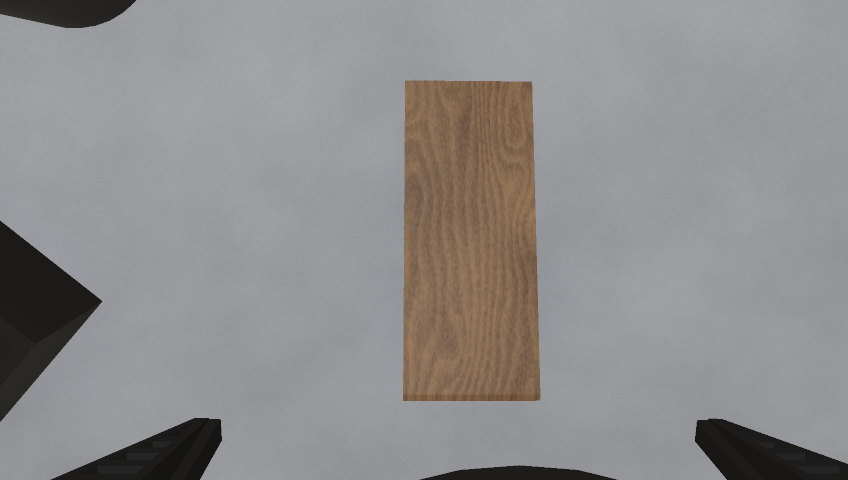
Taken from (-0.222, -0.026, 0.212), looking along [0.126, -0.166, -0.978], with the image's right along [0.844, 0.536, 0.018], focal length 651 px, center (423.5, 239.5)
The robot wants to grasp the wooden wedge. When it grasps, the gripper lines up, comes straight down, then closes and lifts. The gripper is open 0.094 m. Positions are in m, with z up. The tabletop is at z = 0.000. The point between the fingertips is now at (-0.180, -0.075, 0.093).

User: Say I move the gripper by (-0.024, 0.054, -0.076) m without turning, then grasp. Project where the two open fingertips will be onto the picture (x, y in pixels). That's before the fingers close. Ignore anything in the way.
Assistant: (312, 118) and (630, 121)

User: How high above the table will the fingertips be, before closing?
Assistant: 0.017 m

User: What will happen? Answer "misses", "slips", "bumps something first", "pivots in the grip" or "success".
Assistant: misses

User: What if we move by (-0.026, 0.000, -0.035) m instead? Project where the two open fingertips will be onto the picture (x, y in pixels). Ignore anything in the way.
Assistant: (168, 306) and (550, 308)
